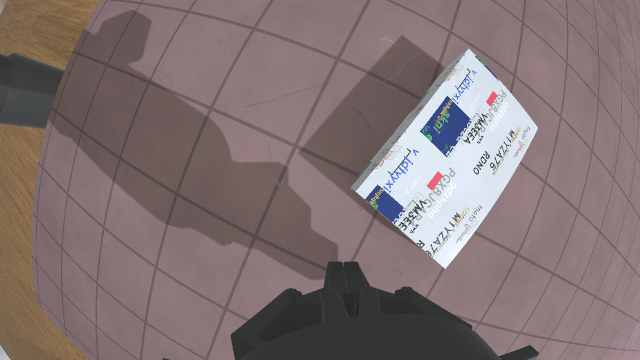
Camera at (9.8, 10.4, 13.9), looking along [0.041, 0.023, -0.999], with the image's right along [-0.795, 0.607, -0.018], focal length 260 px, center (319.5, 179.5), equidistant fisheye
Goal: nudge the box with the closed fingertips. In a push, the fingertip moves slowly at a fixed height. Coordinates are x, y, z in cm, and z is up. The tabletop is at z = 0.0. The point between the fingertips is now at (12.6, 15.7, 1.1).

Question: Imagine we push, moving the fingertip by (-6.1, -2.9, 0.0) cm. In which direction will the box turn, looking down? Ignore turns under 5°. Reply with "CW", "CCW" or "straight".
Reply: CW

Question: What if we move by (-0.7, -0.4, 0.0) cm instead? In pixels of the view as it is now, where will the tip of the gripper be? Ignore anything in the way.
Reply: (349, 267)
